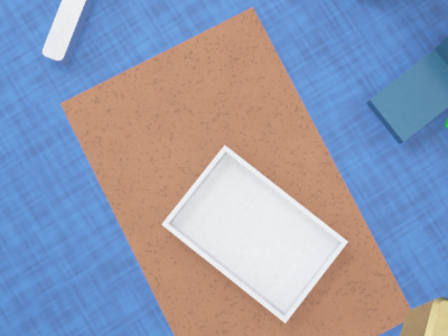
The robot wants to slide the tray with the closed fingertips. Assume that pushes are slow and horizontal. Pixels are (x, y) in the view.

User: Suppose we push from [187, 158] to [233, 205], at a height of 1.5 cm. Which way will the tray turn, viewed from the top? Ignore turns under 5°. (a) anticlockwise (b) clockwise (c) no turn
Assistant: c
